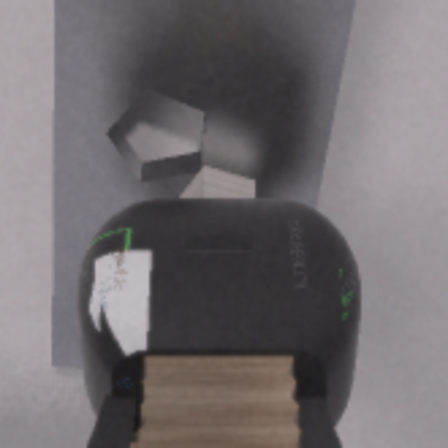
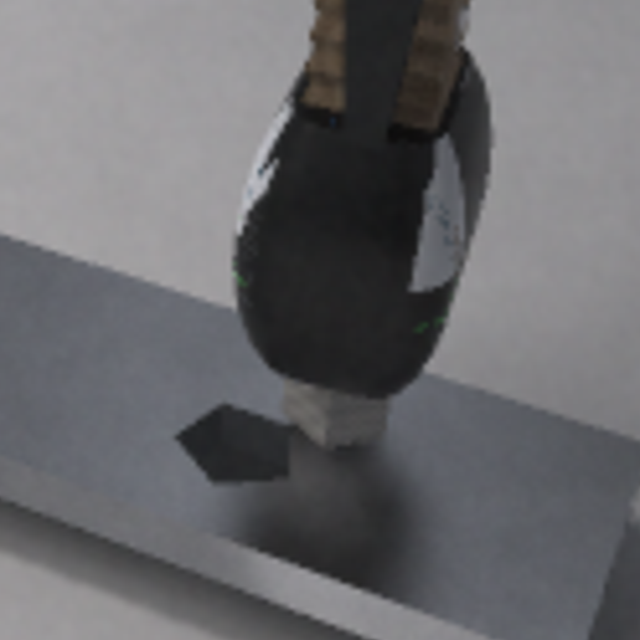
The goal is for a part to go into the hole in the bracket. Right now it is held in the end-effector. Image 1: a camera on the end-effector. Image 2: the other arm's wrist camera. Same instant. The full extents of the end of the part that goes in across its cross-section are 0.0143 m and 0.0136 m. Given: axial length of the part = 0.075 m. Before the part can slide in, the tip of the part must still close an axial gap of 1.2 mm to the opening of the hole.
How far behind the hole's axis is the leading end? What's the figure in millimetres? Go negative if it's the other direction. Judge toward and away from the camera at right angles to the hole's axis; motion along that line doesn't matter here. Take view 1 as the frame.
10.5
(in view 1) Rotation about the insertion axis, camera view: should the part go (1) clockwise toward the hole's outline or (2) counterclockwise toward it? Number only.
1
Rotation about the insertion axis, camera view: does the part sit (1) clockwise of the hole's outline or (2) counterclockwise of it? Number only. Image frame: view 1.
2
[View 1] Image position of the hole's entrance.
x=159, y=138
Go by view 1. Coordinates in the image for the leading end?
x=218, y=202
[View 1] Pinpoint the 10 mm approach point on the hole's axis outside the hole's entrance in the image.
x=157, y=168
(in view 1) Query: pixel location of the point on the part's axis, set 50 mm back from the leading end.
x=219, y=389
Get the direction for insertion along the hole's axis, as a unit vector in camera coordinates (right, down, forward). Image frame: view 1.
[0.00, -0.66, 0.75]
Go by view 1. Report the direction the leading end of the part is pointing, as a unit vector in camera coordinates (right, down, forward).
[0.00, -0.66, 0.75]
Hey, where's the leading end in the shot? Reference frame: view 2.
x=336, y=416
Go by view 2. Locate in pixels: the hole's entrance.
x=239, y=445
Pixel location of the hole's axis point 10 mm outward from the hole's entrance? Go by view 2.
x=245, y=387
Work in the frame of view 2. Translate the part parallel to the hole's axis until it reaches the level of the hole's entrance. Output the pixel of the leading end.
x=335, y=423
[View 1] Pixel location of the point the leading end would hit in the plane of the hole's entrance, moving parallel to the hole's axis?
x=218, y=198
